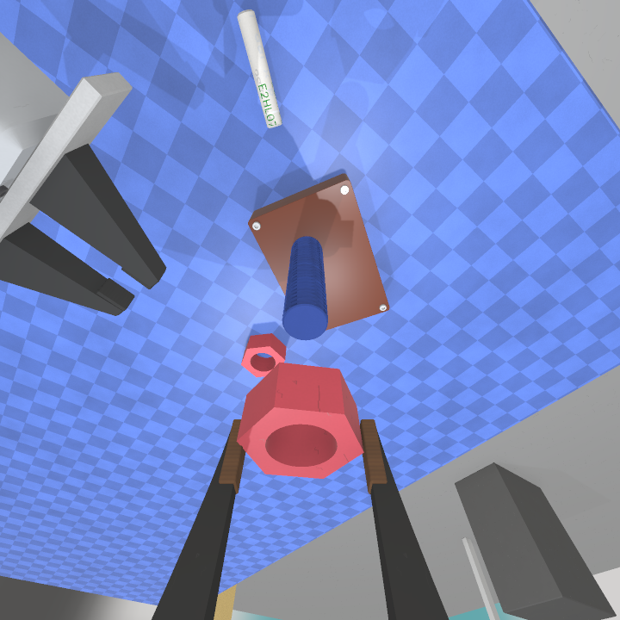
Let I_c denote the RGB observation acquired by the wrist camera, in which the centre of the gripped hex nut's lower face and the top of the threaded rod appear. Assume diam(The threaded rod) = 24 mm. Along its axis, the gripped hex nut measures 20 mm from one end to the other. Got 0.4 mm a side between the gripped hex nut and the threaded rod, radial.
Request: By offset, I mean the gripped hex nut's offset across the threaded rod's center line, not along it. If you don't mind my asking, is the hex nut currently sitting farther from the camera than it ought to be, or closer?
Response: farther
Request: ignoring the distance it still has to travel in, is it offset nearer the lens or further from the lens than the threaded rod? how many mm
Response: further from the lens, 5.5 mm
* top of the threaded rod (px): [305, 323]
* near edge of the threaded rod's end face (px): [305, 305]
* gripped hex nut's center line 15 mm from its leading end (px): [301, 433]
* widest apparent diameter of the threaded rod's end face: 43 px
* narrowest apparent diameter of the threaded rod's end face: 34 px
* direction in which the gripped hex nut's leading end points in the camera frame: [0.00, -0.55, 0.83]
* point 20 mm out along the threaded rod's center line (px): [304, 349]
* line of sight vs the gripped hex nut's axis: 50°
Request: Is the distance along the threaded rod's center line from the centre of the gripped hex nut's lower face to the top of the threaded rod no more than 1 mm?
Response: no
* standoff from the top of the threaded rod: 44.4 mm
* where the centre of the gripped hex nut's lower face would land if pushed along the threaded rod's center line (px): [304, 332]
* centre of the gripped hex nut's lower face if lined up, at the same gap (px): [303, 390]
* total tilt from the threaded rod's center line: 0°
